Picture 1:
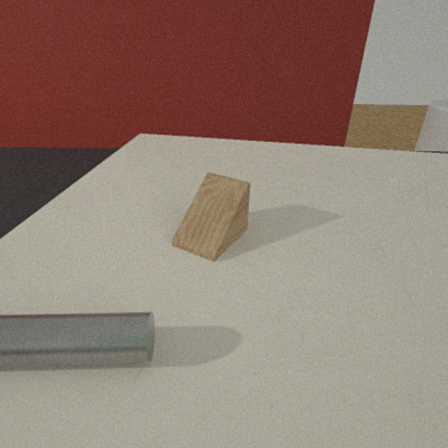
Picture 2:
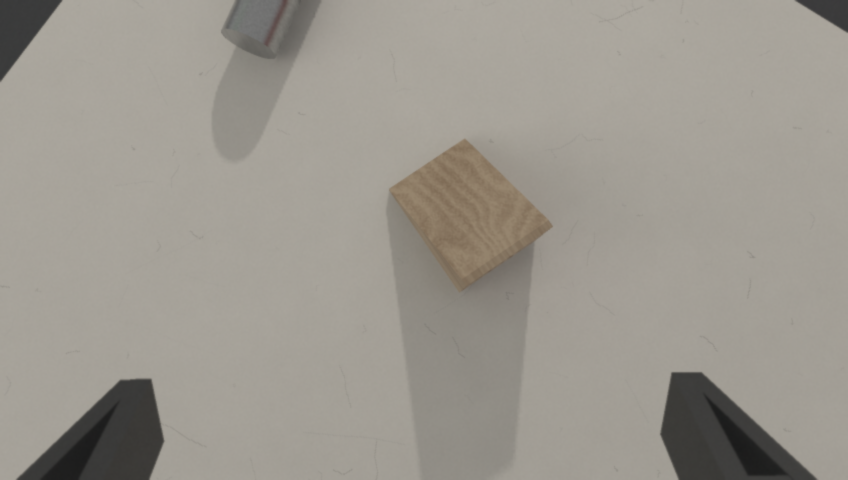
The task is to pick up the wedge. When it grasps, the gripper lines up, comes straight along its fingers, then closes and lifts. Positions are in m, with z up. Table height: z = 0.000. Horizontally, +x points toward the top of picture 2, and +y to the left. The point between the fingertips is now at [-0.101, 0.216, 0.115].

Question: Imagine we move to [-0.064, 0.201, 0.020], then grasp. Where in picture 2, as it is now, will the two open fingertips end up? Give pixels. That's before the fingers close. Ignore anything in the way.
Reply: [341, 231] and [600, 228]

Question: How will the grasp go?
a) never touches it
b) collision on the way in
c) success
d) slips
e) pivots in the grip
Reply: c

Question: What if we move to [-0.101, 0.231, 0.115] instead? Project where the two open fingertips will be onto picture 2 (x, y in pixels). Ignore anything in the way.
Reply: [42, 410] and [552, 404]
